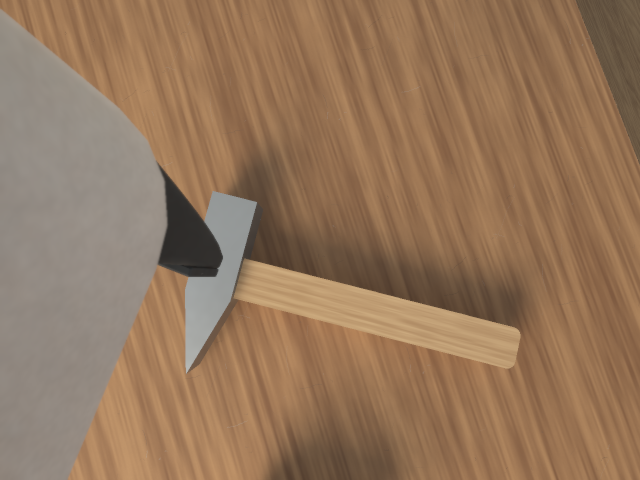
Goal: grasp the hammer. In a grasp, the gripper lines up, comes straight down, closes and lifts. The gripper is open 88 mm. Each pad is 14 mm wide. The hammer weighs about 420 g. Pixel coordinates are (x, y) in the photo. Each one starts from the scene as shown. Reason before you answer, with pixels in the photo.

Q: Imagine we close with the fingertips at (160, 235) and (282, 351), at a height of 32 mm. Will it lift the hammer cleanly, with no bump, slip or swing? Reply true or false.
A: Way in: clear.
Between the pads: nothing. They close 7 mm short of it.
Answer: false

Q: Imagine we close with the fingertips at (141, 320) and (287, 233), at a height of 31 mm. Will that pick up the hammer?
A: Way in: clear.
Between the pads: nothing. They close 6 mm short of it.
Answer: No.
